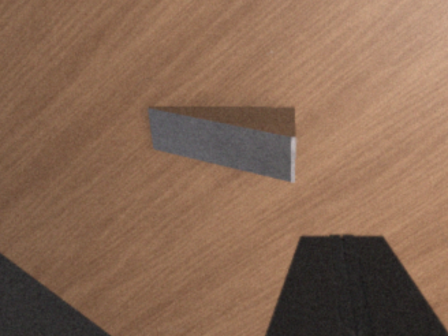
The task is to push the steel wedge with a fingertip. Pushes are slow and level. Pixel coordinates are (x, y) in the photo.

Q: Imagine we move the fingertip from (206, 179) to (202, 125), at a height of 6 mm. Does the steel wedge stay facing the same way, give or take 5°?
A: No.
